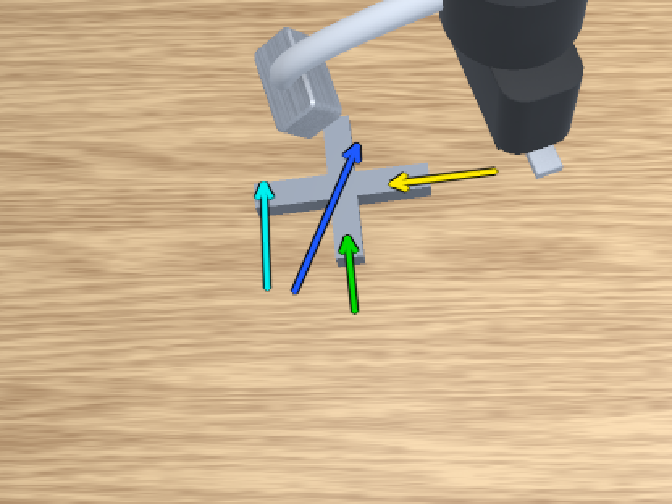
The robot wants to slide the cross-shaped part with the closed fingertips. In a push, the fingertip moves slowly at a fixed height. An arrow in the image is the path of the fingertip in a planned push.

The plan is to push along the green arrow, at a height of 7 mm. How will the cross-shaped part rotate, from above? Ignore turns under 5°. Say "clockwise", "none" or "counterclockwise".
none
